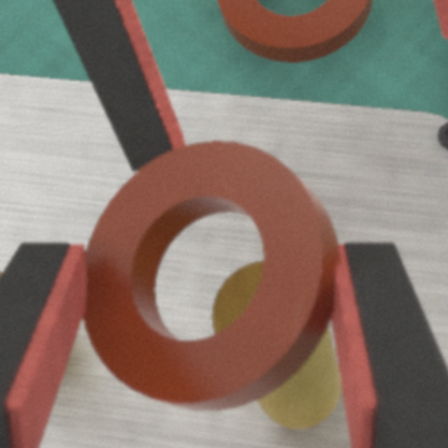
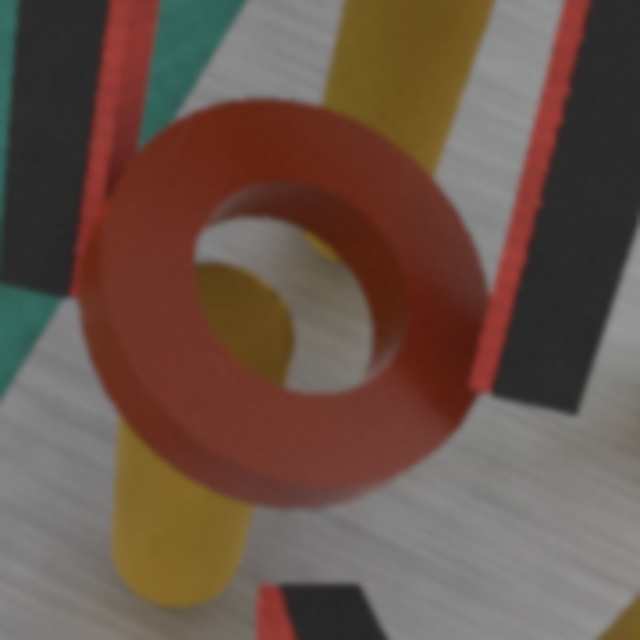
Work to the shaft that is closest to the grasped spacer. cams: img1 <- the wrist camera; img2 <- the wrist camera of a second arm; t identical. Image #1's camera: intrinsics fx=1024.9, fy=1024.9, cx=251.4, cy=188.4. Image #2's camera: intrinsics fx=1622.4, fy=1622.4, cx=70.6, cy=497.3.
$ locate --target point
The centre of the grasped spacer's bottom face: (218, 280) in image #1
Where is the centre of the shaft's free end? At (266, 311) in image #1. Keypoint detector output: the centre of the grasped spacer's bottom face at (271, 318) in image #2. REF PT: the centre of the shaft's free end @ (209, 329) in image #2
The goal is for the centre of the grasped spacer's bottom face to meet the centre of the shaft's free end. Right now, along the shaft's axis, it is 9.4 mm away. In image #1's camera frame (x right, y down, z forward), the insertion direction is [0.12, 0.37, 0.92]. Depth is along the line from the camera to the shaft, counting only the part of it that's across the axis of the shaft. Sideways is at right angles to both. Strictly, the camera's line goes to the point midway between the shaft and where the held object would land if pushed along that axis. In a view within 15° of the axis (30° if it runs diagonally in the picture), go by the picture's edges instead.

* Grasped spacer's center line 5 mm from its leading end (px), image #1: (202, 271)
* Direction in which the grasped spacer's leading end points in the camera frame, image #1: [0.41, 0.33, 0.85]
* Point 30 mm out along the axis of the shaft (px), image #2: (236, 147)
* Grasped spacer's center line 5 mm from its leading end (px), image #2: (292, 295)
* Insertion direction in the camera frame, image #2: [0.00, 0.40, 0.92]
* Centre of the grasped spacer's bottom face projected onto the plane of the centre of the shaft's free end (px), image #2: (260, 366)
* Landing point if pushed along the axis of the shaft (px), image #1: (228, 298)
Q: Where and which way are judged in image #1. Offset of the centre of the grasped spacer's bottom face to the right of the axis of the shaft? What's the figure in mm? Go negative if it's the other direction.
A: -4.4
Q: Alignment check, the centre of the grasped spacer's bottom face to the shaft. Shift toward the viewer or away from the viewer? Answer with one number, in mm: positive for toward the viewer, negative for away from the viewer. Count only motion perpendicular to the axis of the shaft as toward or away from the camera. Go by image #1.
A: +4.6
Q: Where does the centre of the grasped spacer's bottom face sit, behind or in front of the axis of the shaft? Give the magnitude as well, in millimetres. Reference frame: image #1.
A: Behind, 4.6 mm
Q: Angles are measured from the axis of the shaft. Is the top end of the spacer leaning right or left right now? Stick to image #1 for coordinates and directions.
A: Left
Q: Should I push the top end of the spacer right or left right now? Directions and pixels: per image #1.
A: Right
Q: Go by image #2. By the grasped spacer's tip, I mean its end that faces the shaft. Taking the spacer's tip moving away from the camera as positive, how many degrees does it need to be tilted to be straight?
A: -2°
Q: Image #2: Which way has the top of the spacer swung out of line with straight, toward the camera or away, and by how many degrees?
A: Toward the camera, 2°
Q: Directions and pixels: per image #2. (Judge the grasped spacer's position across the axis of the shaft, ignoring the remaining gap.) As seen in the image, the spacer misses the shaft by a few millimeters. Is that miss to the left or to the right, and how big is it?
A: To the right, 5.5 mm
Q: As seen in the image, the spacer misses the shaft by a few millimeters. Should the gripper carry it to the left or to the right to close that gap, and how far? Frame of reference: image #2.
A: To the left, 5.5 mm
